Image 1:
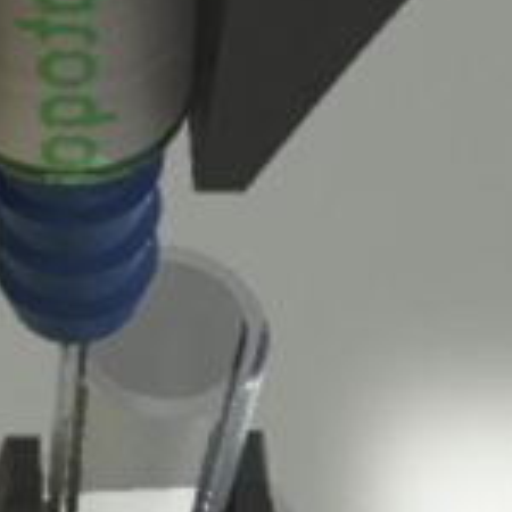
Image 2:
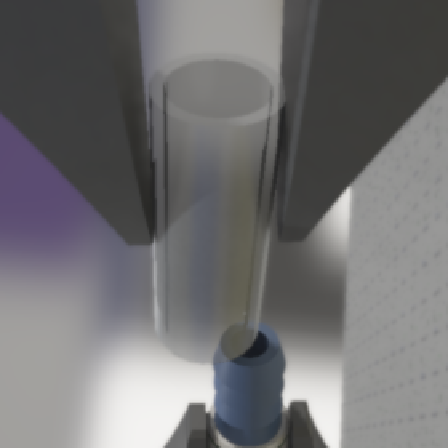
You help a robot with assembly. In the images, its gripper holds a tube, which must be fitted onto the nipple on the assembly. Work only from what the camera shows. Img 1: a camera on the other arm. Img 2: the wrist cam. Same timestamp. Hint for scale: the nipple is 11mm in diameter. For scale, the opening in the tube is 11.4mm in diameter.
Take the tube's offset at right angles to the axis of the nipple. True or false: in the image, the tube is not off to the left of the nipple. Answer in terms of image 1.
True
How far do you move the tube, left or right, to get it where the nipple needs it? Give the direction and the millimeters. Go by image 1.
6 mm left
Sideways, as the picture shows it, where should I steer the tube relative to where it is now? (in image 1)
Further left
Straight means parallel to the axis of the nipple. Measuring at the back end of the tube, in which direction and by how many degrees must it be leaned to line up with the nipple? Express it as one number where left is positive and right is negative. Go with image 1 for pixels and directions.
-3°
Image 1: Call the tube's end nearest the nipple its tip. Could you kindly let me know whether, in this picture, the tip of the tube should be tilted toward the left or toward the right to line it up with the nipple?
The tip should be tilted toward the left.
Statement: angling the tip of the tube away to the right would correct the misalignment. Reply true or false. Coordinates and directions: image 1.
false
